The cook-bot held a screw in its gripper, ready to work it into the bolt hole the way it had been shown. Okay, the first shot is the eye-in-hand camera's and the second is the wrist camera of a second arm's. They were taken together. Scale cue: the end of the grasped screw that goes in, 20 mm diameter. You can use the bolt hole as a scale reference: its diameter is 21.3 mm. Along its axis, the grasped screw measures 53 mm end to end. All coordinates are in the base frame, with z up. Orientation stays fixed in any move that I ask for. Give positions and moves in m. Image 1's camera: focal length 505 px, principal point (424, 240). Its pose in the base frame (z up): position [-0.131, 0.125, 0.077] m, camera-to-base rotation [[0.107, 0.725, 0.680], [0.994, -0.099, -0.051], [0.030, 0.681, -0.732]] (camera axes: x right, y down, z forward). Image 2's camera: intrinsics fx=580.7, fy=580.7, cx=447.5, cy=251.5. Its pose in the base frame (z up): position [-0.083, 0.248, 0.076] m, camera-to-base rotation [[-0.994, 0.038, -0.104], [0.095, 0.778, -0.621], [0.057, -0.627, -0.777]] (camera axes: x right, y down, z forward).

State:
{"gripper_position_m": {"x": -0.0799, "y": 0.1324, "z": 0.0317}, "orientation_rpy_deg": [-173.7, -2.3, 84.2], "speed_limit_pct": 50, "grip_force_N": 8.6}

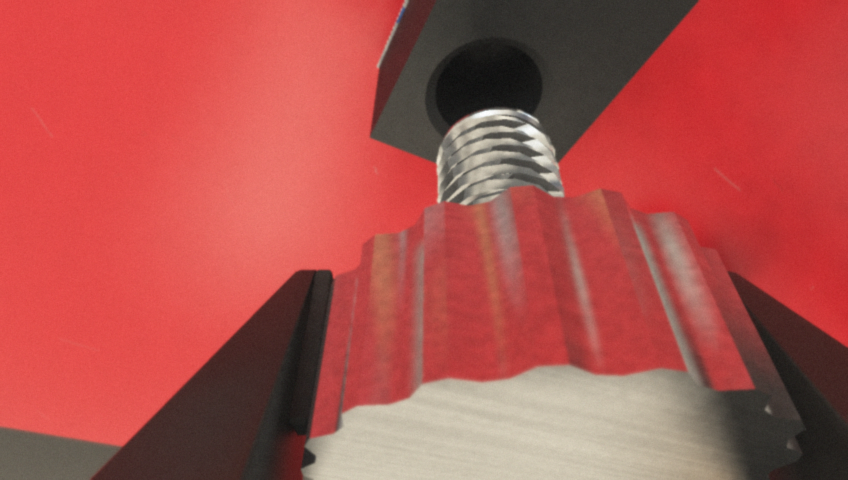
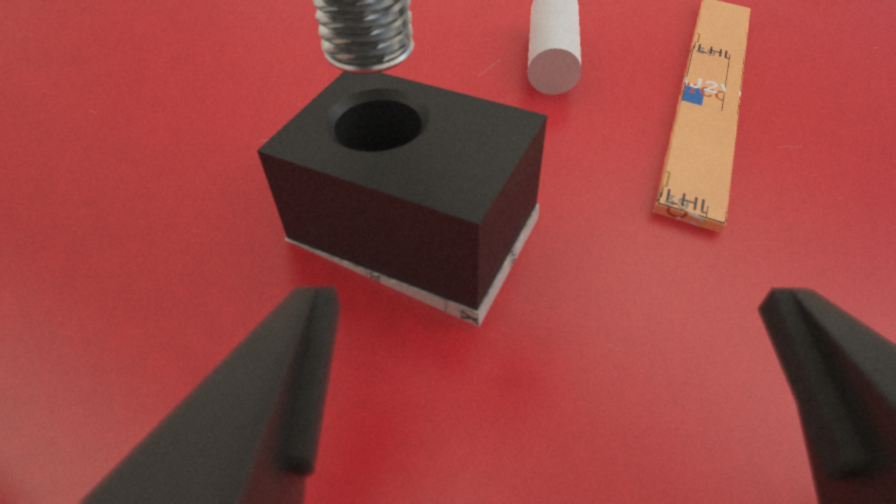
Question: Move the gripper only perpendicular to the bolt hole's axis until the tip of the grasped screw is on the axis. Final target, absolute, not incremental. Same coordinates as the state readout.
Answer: {"x": -0.0796, "y": 0.1329, "z": 0.0317}
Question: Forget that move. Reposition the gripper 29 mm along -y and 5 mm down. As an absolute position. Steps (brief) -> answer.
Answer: Now at {"x": -0.0799, "y": 0.1324, "z": 0.0317}
Move by {"x": 0.0000, "y": -0.0290, "z": -0.0050}
x: -0.0799 + 0.0000 = -0.0799
y: 0.1324 - 0.0290 = 0.1034
z: 0.0317 - 0.0050 = 0.0267
Answer: {"x": -0.0799, "y": 0.1034, "z": 0.0267}
